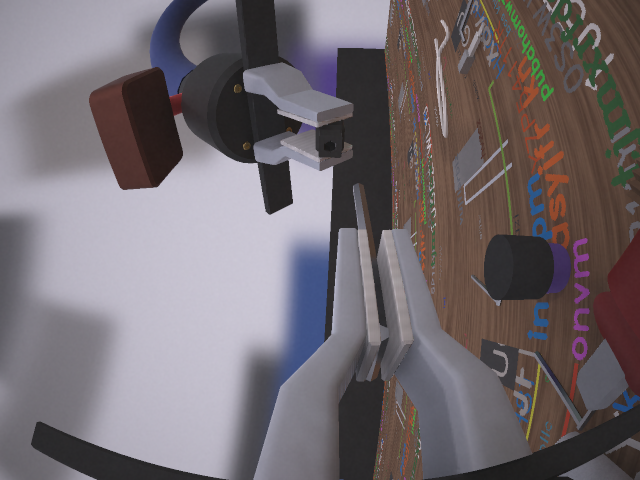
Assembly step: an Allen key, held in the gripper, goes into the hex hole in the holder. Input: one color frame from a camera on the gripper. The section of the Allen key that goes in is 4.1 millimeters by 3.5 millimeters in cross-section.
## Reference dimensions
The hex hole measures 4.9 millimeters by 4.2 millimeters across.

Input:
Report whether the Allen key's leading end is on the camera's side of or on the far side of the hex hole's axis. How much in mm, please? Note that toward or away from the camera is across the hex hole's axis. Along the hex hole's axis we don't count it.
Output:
far side, 3.3 mm

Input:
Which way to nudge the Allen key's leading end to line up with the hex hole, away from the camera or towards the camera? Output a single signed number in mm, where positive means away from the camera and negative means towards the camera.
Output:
-3.3

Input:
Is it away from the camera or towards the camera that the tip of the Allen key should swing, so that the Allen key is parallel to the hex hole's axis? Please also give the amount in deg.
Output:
towards, 2 deg

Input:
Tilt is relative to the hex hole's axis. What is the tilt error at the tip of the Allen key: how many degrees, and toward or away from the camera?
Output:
2° away from the camera

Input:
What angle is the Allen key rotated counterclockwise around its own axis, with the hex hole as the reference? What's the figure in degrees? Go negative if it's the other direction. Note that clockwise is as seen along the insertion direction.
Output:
3

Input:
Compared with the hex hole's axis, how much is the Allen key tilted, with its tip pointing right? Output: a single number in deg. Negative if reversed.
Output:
0

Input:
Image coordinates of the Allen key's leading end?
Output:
[358, 187]

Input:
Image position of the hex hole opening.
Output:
[330, 146]

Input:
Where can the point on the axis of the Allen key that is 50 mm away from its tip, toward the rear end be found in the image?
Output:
[375, 309]

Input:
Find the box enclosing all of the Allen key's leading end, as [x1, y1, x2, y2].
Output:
[353, 182, 363, 192]

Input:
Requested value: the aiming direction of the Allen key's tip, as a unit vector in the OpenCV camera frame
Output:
[0.02, -0.68, 0.74]

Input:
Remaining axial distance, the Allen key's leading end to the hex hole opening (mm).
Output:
26.0 mm

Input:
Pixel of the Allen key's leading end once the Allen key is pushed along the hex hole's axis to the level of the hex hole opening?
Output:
[352, 151]

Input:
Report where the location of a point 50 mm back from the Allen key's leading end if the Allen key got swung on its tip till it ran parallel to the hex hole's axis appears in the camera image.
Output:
[375, 315]
